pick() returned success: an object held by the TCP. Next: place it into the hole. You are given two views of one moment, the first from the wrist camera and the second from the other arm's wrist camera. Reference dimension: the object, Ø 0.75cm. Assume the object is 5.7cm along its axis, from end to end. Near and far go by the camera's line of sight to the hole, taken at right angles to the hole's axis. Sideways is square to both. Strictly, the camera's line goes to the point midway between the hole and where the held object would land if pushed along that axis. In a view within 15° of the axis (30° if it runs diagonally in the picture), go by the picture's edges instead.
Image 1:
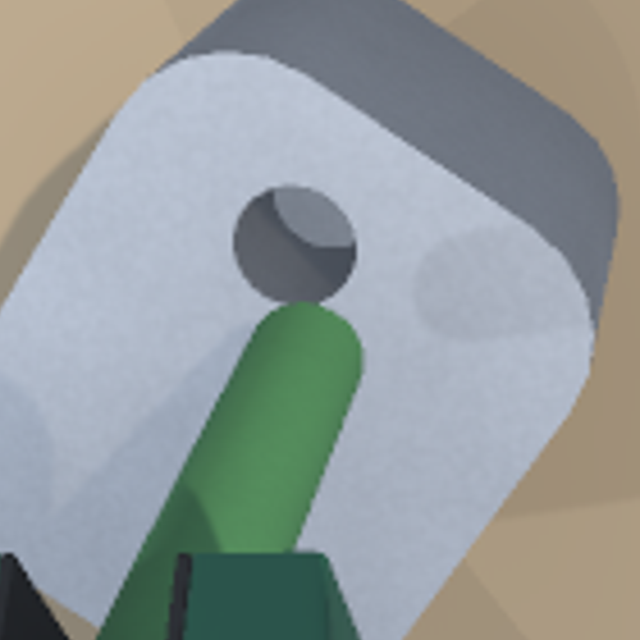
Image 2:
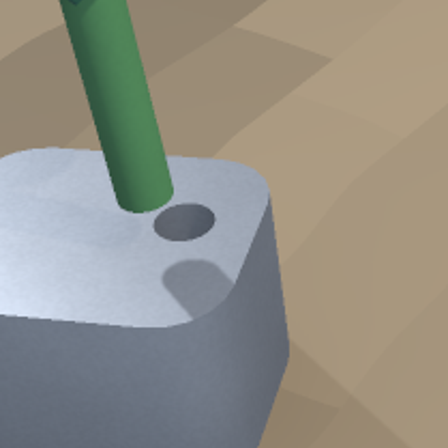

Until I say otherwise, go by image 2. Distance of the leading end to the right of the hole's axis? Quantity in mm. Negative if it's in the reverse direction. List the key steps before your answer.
Leading end at (145, 194), hole at (184, 222)
Gap along the axis ≈ 7.6 mm
Pushed straight in, it lands at (154, 240)
Its miss has a component of 32.8 px to the left
Scale that way ≈ 7.5 px/mm
Offset = 32.8 / 7.5 = 4.4 mm
=> -4.4

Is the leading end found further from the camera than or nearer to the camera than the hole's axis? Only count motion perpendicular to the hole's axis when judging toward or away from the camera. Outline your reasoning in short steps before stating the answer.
Image 2: leading end at (145, 194), hole at (184, 222)
Image 1: leading end at (306, 357), hole at (294, 246)
Let g be the gap along the axis, d the offset away from image 2's camera, and s the offset to the right in image 2
s ≈ -4.4 mm
In image 2 it looks 4.3 mm out along the axis: 0.8 g + 0.59 d + 0.01 s = 4.3
In image 1 it looks 4.4 mm across the axis (right is positive): -0.92 d - 0.4 s = 4.4
Solving: g = 7.5 mm, d = -2.9 mm
=> Nearer

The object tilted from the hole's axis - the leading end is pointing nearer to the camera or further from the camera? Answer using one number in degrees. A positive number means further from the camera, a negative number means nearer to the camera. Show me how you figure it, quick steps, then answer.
If it were straight, the object would be seen about 55° from end-on
It's seen about 54° from end-on
Its back end leans 55 - 54 = 1° nearer to the camera, so its leading end points further from the camera
=> +1

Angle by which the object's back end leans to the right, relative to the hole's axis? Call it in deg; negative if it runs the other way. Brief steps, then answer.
Leading end at (145, 194)
20 mm back along its center line: (109, 63)
If it were straight, that would be at (118, 60)
The difference has a component of 9.3 px to the left
At about 8.35 px/mm, that's 9.3 / 8.35 = 1.1 mm
Its back end leans asin(1.1 / 20) = 3° that way, so its leading end points to the right
=> -3

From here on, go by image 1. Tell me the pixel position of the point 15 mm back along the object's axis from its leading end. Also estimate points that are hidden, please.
(256, 465)

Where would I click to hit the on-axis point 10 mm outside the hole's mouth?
(261, 297)

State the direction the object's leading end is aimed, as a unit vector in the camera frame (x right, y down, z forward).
[-0.01, -0.40, 0.92]

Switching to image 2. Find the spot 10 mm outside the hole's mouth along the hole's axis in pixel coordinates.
(173, 161)

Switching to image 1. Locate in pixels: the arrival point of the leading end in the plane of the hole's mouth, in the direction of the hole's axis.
(328, 316)

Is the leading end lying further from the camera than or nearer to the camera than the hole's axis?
Further

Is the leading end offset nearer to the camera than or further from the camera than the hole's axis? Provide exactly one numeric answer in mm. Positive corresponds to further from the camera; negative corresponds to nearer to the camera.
+3.0

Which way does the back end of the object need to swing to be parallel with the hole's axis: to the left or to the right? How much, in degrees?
2° left

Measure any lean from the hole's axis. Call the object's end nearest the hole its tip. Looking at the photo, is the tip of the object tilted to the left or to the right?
To the left.

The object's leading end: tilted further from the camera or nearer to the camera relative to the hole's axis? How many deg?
3° nearer

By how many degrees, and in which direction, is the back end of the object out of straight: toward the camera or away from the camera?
3°, away from the camera
